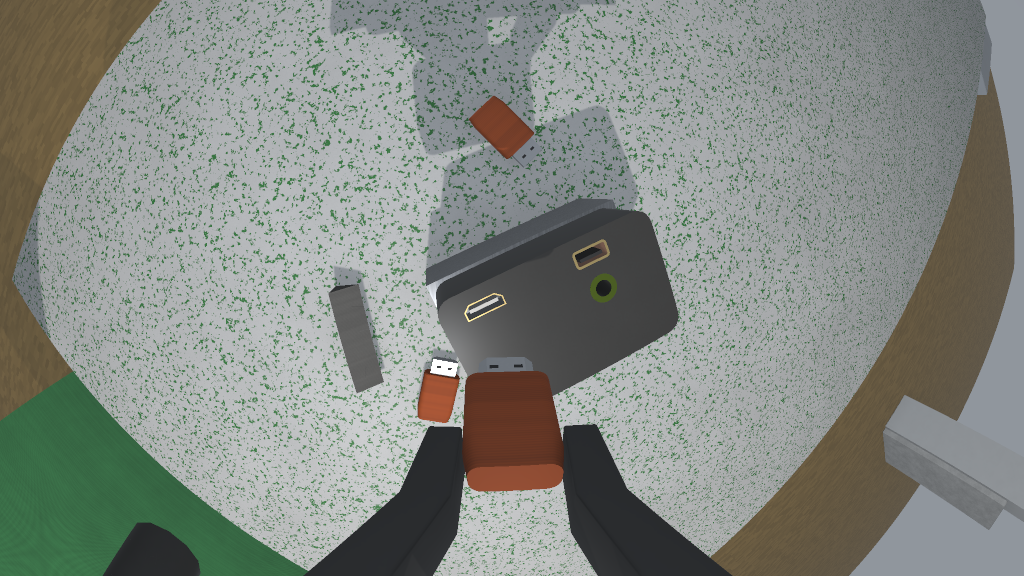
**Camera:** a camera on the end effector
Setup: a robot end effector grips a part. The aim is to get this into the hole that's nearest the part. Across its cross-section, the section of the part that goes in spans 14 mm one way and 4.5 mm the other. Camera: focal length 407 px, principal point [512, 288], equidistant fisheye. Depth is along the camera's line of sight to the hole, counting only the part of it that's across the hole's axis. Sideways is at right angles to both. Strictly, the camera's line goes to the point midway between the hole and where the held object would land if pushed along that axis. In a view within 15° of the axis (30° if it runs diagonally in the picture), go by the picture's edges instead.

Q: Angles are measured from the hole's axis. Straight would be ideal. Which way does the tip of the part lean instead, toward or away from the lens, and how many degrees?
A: Toward the lens, 8°
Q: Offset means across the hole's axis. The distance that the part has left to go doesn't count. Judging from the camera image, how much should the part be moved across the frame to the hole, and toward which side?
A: 2.3 mm toward the right
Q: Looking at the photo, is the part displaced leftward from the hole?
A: Yes
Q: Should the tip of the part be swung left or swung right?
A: It should be swung left.
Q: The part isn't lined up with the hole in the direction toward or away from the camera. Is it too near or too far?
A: Too far
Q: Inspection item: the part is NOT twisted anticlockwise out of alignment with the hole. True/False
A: True
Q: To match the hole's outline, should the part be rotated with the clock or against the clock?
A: against
